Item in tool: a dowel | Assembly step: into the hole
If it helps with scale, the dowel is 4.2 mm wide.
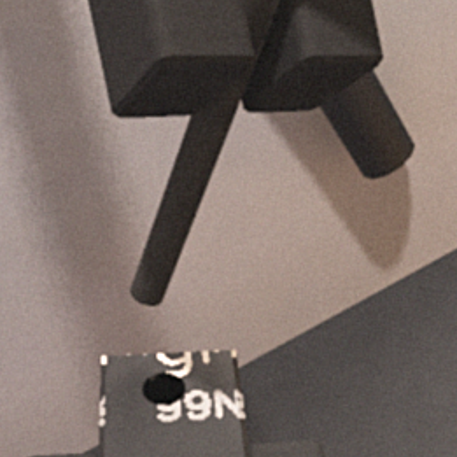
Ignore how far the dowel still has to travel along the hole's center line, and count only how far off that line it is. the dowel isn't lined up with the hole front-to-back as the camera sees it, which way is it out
back, away from the camera

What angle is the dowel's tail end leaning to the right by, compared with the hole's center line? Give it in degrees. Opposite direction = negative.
20

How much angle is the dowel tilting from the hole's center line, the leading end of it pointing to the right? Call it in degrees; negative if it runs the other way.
-20

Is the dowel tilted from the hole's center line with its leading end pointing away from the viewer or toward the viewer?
toward
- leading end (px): (146, 294)
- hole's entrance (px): (164, 388)
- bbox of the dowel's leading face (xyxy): [129, 283, 163, 306]
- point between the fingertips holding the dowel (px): (249, 90)
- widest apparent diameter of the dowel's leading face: 35 px
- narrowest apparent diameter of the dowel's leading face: 21 px
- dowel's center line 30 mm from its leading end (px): (234, 55)
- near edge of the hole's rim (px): (165, 405)
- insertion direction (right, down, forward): [0.01, 0.64, 0.77]
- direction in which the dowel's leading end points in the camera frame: [-0.32, 0.67, 0.66]
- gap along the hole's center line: 5.2 mm
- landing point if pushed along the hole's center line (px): (148, 325)
